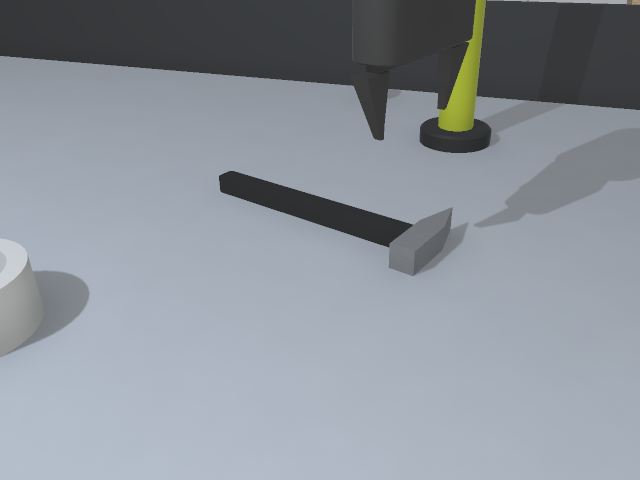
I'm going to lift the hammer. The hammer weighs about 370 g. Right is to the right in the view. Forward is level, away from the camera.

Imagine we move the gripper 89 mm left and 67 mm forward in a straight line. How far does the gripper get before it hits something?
All the way
